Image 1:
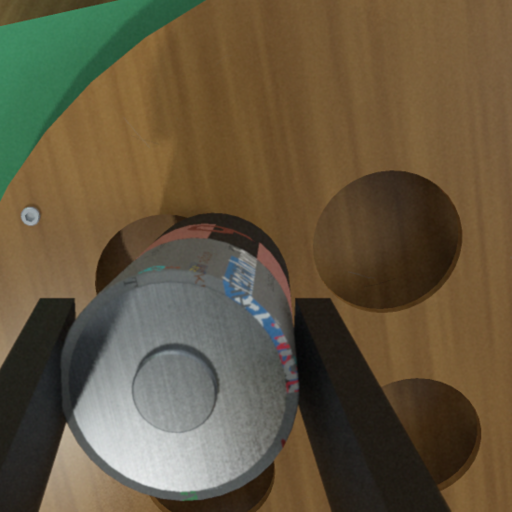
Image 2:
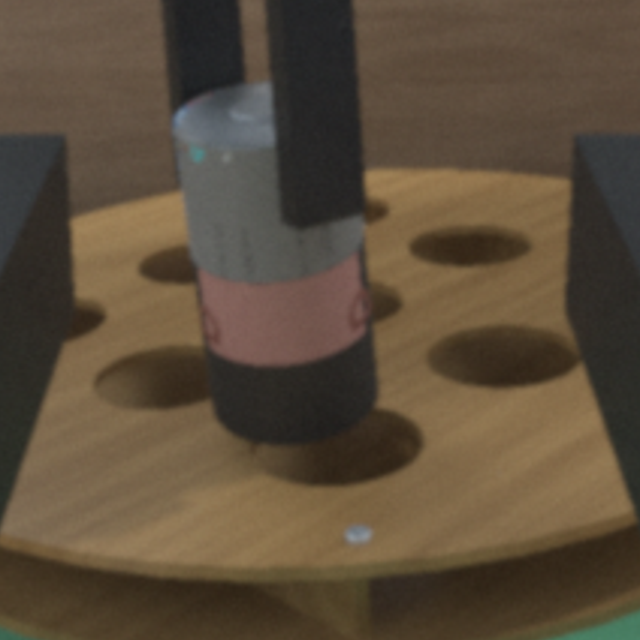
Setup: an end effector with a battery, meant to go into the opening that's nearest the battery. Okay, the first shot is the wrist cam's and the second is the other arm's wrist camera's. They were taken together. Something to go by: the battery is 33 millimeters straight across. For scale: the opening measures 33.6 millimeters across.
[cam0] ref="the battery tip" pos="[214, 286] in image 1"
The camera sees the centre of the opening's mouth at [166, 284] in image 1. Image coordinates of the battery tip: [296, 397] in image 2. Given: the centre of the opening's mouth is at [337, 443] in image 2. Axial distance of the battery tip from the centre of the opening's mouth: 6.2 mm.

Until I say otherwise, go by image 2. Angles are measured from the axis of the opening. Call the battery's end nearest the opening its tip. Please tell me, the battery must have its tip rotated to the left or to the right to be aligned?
To the left.

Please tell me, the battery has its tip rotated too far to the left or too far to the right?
Too far to the right.

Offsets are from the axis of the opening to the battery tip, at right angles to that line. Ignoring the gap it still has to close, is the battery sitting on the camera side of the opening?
No

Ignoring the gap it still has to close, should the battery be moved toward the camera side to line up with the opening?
Yes

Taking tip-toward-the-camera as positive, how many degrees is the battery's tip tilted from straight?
-8.1 degrees

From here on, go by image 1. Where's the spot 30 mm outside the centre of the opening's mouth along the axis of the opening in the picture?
[158, 336]

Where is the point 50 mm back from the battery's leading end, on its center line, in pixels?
[185, 362]

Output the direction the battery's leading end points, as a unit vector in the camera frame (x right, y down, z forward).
[0.13, -0.17, 0.98]

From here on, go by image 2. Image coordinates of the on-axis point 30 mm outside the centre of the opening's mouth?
[326, 295]

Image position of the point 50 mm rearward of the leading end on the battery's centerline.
[268, 166]

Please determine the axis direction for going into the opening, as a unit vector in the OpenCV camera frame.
[0.07, 0.98, 0.18]

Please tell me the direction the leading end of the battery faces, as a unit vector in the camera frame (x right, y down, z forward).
[0.10, 0.94, 0.32]

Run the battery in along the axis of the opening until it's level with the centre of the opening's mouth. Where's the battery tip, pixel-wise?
[298, 426]

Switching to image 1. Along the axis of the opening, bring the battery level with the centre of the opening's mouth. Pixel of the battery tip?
[214, 277]
